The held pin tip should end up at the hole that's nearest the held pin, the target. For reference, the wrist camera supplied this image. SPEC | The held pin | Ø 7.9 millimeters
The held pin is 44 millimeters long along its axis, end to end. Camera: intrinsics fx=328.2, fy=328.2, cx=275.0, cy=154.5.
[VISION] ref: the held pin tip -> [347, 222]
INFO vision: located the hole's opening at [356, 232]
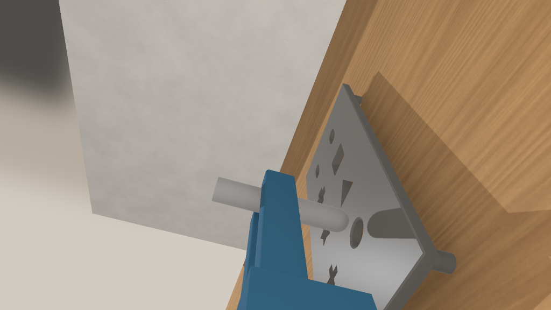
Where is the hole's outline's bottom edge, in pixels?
[353, 246]

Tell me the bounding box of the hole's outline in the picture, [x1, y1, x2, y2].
[350, 218, 362, 246]

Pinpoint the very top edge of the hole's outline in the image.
[359, 218]

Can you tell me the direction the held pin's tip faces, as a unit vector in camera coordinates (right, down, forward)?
[0.96, 0.26, 0.10]

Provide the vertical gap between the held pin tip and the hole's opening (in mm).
4.1 mm

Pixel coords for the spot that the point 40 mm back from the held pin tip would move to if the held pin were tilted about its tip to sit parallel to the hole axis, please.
[228, 192]

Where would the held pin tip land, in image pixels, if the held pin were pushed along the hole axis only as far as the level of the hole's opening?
[359, 225]

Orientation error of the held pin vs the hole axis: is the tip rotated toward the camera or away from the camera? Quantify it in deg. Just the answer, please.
0°

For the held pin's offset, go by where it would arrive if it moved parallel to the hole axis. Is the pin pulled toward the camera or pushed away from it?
pulled

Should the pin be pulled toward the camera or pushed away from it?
pushed

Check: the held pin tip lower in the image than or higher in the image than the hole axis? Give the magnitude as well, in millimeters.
Higher, 2.4 mm

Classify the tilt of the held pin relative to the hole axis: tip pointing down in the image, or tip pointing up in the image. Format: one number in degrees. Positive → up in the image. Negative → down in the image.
0

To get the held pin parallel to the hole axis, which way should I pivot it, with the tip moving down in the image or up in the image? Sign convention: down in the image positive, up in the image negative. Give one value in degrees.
0

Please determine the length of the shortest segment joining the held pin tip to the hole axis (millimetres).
2.8 mm
